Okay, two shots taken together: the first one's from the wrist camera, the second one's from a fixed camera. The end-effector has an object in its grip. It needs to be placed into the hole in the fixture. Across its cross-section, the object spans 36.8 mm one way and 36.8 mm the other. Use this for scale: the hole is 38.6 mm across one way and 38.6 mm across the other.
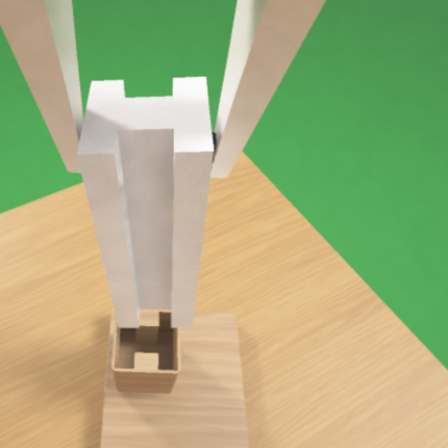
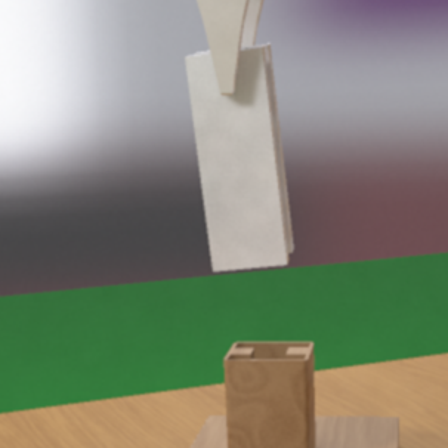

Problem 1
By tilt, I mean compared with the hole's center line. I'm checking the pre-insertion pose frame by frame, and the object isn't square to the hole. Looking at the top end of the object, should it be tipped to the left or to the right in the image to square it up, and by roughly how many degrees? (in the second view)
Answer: To the right, about 5.0°
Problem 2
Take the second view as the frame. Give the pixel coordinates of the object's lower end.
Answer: (254, 259)
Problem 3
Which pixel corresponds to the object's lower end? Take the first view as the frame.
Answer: (155, 296)
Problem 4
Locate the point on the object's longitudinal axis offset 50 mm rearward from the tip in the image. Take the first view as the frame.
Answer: (152, 233)
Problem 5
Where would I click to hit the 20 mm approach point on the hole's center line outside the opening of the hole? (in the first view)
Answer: (147, 327)
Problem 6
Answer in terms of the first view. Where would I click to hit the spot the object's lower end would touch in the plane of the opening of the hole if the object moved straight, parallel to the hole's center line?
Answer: (152, 329)
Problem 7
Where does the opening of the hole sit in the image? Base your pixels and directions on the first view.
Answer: (146, 339)
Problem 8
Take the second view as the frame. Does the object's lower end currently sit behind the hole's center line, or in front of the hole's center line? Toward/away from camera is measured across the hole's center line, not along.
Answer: Behind
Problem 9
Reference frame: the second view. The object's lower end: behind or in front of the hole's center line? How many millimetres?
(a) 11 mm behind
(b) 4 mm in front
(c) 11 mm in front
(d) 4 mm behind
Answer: d
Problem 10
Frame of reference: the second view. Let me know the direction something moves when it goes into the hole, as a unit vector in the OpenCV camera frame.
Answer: [0.04, 0.98, 0.19]
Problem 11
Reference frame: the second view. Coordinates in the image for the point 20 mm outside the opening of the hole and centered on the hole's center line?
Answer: (268, 312)
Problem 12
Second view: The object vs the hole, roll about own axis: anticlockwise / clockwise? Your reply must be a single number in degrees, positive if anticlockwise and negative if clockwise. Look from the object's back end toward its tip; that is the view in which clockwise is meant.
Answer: 0.0
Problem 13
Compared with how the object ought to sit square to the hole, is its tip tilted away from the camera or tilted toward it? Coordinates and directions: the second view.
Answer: Away from the camera
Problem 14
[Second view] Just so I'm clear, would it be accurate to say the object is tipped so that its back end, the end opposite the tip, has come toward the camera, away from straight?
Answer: Yes
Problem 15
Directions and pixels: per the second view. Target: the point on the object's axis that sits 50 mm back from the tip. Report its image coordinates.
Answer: (242, 161)
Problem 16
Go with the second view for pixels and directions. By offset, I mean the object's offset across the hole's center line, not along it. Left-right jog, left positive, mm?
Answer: -6 mm
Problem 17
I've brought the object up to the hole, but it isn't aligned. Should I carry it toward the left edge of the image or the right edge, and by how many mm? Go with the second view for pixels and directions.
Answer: The right edge, 6 mm
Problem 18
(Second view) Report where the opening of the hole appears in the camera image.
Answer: (269, 350)
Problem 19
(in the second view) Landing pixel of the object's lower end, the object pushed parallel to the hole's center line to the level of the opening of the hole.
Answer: (257, 349)
